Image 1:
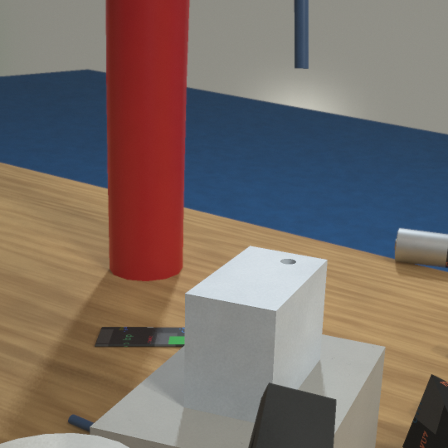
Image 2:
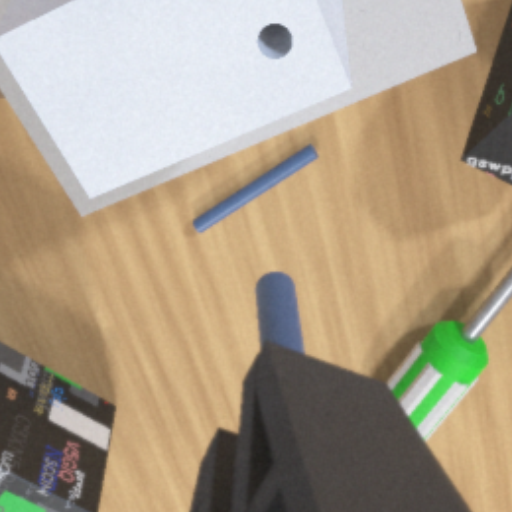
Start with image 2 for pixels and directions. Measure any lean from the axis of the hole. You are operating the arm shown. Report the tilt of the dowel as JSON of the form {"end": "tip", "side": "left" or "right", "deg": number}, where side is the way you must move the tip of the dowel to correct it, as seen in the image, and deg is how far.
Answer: {"end": "tip", "side": "right", "deg": 3}
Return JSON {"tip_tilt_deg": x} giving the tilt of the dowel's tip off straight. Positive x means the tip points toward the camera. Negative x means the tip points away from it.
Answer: {"tip_tilt_deg": -8}
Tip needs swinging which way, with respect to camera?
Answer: Toward the camera.
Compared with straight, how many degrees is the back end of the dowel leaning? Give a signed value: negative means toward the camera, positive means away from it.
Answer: -8°
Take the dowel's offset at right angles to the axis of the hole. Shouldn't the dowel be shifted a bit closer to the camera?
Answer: Yes
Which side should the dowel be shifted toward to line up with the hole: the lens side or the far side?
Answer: the lens side
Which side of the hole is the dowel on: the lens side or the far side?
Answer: the far side
